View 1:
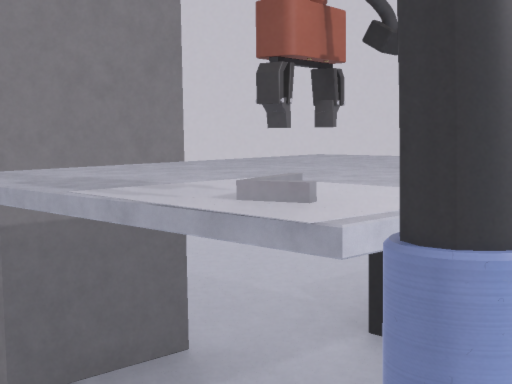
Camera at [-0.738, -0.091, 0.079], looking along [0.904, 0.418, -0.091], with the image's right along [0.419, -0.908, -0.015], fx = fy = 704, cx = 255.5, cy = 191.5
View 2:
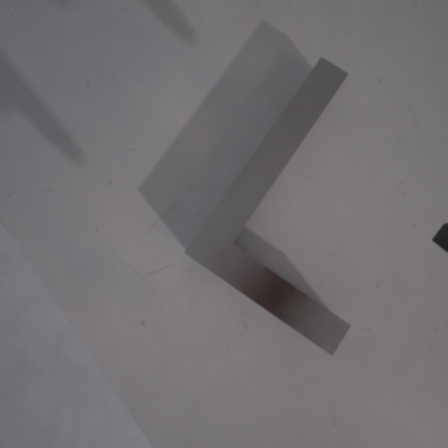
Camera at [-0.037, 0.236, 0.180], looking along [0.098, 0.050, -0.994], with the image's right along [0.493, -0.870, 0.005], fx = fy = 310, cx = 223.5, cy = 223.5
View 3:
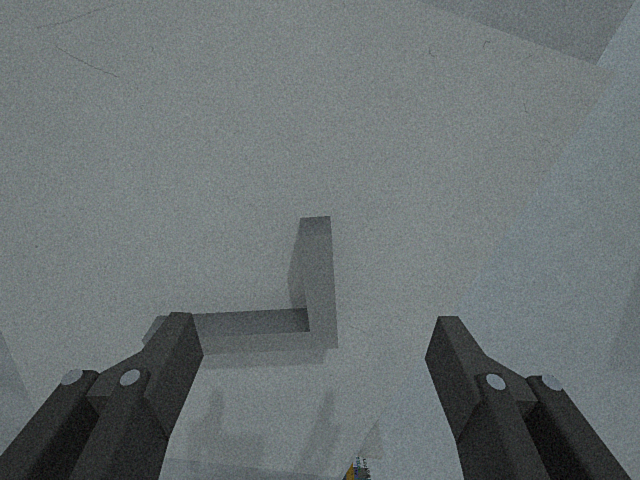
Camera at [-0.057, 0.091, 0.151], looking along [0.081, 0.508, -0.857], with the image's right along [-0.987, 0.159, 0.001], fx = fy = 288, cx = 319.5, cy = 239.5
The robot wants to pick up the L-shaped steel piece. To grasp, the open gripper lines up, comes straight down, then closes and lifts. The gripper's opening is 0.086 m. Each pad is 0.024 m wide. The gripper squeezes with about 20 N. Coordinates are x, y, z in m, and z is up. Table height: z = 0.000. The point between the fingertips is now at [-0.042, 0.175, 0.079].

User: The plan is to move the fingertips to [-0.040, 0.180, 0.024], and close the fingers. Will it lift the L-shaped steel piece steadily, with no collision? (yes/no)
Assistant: no

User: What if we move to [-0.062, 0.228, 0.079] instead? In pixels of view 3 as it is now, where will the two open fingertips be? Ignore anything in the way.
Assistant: [284, 409] and [472, 411]

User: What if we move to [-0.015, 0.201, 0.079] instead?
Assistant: [160, 383] and [364, 386]

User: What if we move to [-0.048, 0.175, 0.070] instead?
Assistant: [220, 315] and [437, 318]

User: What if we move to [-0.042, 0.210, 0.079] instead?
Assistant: [228, 390] and [427, 392]

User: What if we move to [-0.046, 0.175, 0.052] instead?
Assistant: [228, 287] and [420, 289]

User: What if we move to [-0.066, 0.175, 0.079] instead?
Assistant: [261, 328] and [497, 331]

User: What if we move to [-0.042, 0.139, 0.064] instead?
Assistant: [174, 231] and [420, 236]
